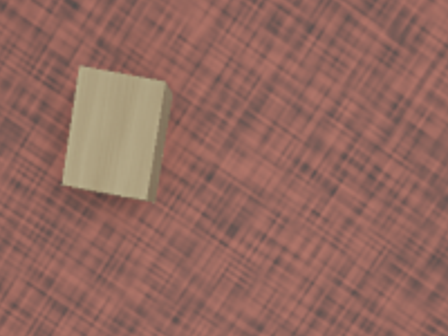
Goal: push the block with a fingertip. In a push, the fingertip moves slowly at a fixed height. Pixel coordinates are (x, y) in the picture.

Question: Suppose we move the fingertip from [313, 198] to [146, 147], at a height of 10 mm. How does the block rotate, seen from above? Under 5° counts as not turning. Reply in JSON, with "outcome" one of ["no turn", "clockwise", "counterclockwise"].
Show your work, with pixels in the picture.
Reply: In the picture, it goes mostly left.
The center of mass is at [119, 138].
The push's line passes through the center of mass.
Pushing left, through the center of mass, slides it with almost no turn.
Answer: {"outcome": "no turn"}
